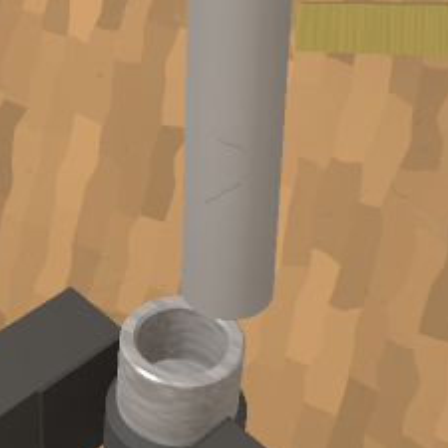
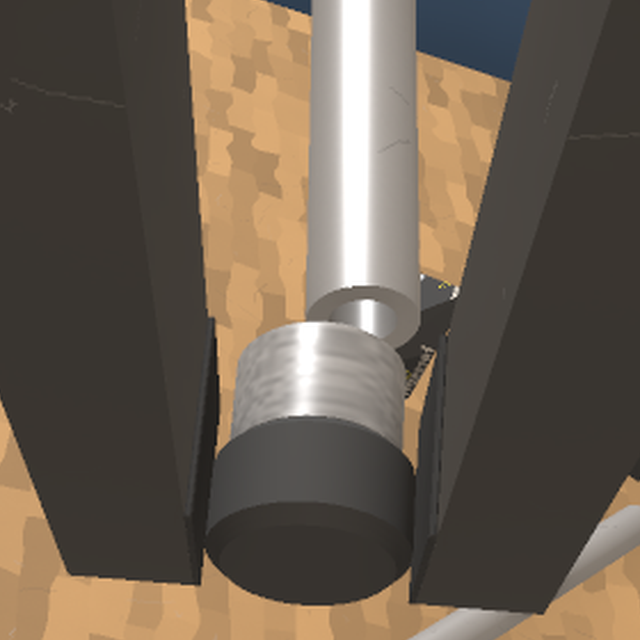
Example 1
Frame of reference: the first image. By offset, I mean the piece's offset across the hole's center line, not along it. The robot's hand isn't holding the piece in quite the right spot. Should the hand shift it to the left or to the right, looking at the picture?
It should shift it to the left.
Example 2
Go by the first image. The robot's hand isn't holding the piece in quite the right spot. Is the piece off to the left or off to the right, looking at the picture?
It's off to the right.
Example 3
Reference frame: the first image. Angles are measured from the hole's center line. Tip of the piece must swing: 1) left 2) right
1
